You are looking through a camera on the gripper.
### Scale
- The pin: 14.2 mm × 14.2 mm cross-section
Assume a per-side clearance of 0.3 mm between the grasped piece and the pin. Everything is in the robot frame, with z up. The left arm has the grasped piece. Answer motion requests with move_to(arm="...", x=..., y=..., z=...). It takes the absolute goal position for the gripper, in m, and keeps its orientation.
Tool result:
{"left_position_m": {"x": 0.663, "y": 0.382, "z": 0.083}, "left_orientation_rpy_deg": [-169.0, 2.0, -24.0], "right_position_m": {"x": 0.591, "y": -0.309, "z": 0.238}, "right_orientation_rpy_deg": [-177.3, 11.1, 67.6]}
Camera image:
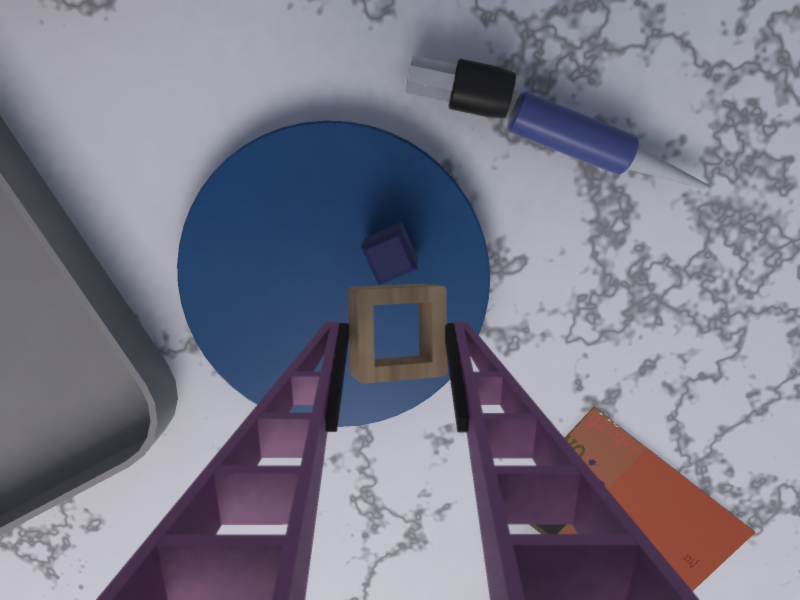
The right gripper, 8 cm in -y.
move_to(arm="right", x=0.591, y=-0.389, z=0.238)
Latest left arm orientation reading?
[-169.0, 2.0, -24.0]
